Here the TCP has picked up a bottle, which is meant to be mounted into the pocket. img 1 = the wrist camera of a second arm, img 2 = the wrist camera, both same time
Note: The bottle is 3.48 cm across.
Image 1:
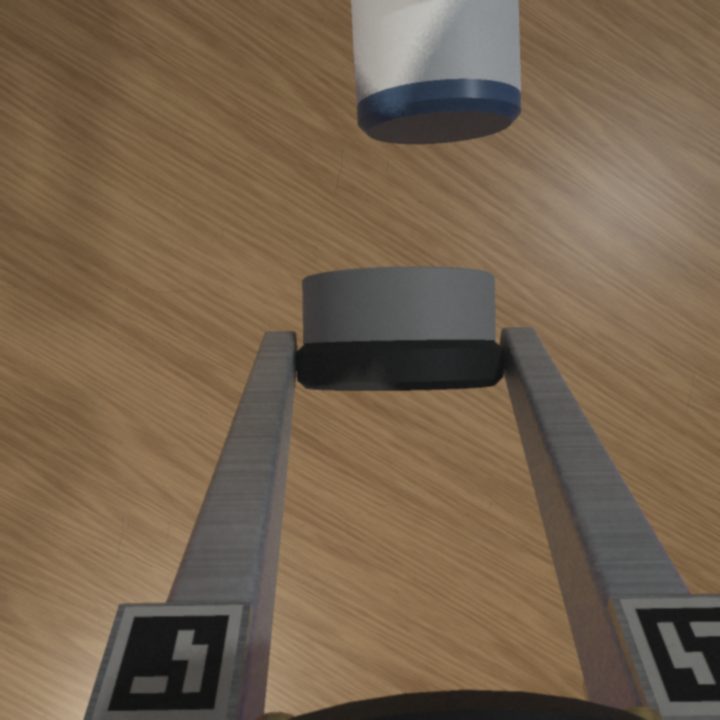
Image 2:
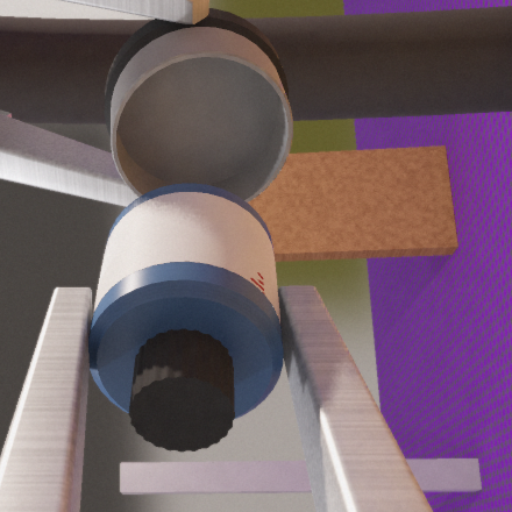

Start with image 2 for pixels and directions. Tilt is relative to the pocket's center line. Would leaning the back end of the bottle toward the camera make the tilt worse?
Yes
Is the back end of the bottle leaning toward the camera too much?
Yes
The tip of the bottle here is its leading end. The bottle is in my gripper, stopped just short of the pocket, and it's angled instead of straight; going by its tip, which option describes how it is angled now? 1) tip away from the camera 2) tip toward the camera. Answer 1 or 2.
1
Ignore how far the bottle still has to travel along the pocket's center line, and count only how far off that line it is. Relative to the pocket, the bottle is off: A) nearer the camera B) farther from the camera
B
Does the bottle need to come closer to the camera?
Yes.
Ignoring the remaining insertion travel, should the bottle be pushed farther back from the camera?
No.
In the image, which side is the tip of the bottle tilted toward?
Right
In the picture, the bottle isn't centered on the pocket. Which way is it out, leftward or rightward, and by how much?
Leftward, 6.3 mm
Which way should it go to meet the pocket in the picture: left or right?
Right
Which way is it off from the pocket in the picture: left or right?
Left
